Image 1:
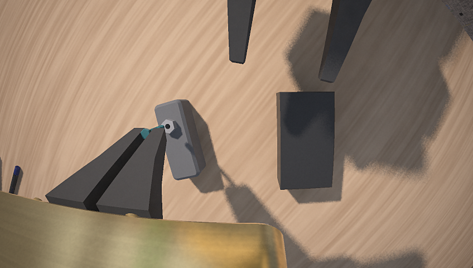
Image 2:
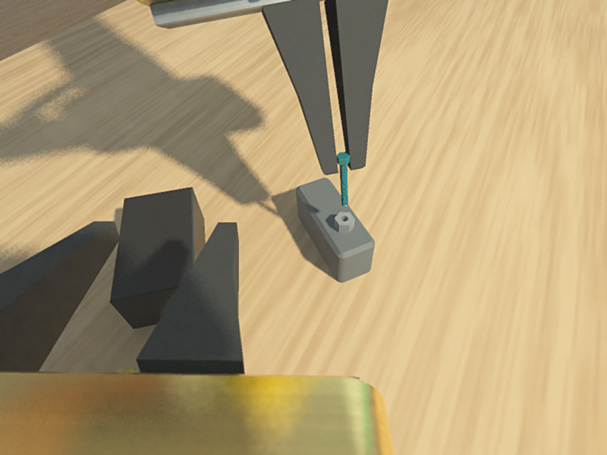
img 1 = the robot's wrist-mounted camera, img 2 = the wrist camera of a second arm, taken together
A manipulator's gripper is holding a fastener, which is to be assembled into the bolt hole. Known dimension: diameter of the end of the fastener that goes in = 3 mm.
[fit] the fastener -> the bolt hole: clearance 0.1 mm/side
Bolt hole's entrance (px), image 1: (167, 126)
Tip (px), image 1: (162, 127)
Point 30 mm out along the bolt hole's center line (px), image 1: (146, 133)
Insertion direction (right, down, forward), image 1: [0.08, -0.14, 0.99]
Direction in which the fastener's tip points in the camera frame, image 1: [0.01, -0.15, 0.99]
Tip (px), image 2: (344, 204)
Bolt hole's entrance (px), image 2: (344, 218)
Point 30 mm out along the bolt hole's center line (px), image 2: (347, 165)
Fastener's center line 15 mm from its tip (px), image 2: (343, 177)
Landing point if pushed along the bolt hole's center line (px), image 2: (344, 219)
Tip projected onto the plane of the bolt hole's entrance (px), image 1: (168, 125)
